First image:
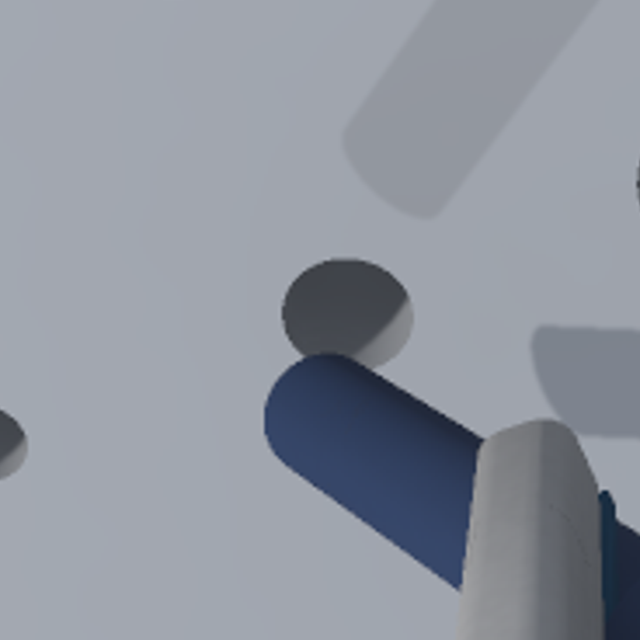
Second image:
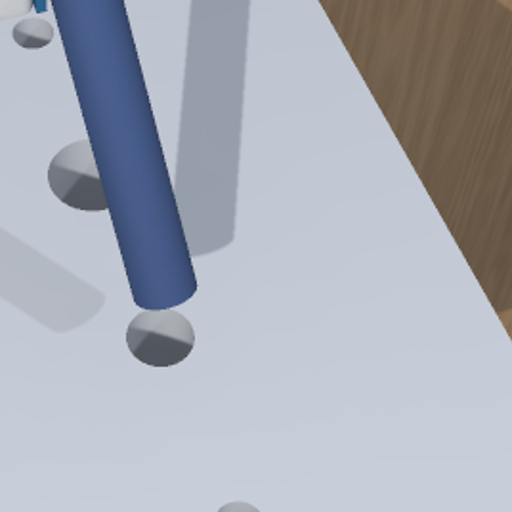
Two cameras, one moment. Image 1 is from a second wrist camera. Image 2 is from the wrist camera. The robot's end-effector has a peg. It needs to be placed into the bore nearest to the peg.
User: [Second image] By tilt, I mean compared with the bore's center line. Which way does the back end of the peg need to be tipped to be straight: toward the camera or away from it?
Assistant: The back end needs to be tipped toward the camera.

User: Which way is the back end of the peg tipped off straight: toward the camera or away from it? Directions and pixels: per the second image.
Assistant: The back end is tipped away from the camera.

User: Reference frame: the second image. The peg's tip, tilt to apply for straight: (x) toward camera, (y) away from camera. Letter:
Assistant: y

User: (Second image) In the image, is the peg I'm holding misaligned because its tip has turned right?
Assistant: Yes

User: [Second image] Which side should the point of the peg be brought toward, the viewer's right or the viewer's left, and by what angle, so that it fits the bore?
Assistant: The viewer's left, 16°

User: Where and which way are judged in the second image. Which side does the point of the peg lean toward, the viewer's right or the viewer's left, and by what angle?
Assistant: The viewer's right, 16°

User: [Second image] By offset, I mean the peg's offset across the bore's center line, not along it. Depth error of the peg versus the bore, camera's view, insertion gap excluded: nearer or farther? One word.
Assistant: nearer

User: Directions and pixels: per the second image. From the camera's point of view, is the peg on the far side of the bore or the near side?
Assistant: The near side

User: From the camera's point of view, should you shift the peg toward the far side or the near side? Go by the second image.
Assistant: The far side
